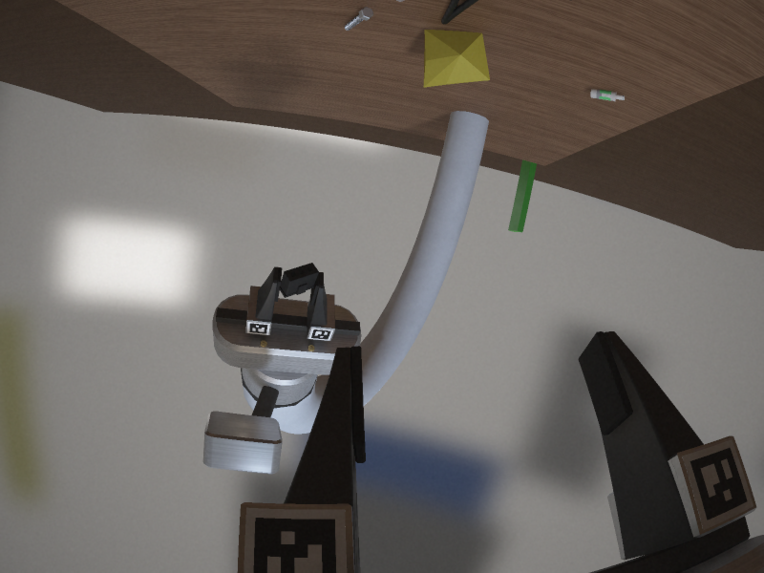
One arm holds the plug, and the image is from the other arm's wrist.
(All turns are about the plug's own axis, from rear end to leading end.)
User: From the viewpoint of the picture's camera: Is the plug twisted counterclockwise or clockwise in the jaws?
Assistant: counterclockwise
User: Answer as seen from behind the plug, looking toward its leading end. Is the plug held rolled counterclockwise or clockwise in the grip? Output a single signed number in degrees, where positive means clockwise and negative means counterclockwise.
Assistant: +32
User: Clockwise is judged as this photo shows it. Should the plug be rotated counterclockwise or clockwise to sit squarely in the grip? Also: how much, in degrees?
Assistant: clockwise, 32°
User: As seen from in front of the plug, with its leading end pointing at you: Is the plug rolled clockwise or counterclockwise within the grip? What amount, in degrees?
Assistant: counterclockwise, 32°
